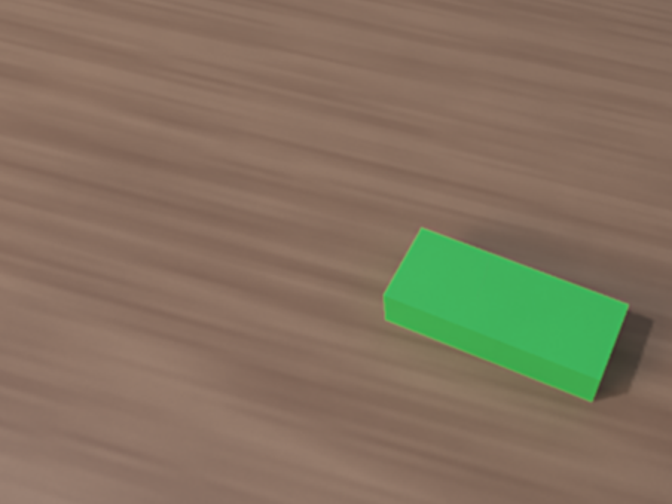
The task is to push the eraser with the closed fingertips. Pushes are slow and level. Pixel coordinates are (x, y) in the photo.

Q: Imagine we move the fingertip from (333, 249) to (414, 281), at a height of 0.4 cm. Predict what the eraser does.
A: It slides along with almost no turn.
